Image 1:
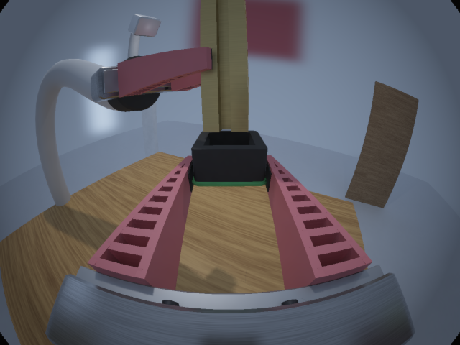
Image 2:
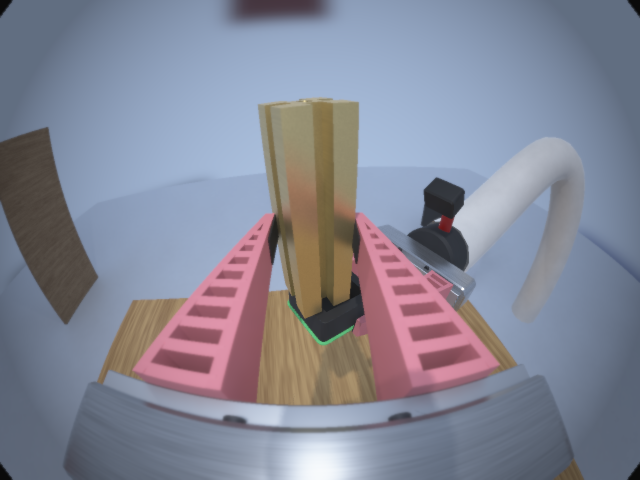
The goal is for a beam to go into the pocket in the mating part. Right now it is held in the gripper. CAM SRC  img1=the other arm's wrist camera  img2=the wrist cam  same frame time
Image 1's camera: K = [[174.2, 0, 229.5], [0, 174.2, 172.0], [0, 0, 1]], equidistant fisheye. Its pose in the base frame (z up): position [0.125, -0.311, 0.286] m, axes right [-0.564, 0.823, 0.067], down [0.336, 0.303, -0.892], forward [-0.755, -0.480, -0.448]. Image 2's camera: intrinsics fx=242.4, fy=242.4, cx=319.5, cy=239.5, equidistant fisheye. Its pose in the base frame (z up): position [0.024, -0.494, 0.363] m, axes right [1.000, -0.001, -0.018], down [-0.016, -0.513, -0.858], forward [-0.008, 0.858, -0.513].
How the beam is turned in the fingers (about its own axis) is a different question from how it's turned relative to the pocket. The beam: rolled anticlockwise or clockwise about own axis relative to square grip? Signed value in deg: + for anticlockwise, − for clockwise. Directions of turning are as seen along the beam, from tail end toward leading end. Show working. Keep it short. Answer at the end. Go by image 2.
Across its leading end, its midline runs from [294, 300] to [336, 283]
Square in the fingers, that would run from [292, 292] to [340, 290]
So it's rolled about 26° anticlockwise
=> +26

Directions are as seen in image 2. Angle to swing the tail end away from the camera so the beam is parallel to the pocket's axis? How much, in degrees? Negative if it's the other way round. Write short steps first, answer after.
If it were straight, the beam would be seen about 44° from end-on
It's seen about 40° from end-on
Its tail end leans 44 - 40 = 4° nearer to the camera, so its leading end points further from the camera
=> +4

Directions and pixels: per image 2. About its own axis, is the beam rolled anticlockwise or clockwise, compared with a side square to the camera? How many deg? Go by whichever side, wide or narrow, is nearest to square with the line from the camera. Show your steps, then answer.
Across its leading end, its midline runs from [294, 300] to [336, 283]
Square to the camera, that would run from [292, 293] to [340, 290]
So it's rolled about 24° anticlockwise
=> anticlockwise, 24 degrees

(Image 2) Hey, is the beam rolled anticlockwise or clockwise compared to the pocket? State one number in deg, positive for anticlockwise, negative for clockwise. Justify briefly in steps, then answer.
Across its leading end, its midline runs from [294, 300] to [336, 283]
Matched to the pocket, that would run from [295, 302] to [335, 281]
So it's rolled about 7° clockwise
=> -7

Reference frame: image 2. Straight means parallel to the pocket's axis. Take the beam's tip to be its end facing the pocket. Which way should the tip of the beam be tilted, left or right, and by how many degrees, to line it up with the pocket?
Left, 4 degrees

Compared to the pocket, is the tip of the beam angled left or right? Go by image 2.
Right.

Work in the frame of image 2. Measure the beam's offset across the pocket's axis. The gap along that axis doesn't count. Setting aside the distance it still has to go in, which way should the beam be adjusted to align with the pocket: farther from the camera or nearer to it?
Farther

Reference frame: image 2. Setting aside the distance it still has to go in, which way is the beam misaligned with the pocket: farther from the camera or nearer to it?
Nearer
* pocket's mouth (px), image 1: [229, 137]
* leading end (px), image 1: [228, 128]
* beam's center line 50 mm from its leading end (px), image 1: [226, 61]
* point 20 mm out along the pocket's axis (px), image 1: [229, 108]
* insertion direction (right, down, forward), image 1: [0.00, 0.89, 0.46]
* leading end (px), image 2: [316, 291]
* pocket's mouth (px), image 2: [331, 287]
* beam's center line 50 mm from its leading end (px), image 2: [311, 225]
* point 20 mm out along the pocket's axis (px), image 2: [333, 264]
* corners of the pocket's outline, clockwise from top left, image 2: [299, 282], [335, 266], [364, 291], [326, 312]
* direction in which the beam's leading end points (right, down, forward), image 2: [0.03, 0.79, 0.61]
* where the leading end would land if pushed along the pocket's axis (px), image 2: [316, 295]
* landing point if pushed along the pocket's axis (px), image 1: [228, 133]

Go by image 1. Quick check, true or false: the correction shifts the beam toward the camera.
True
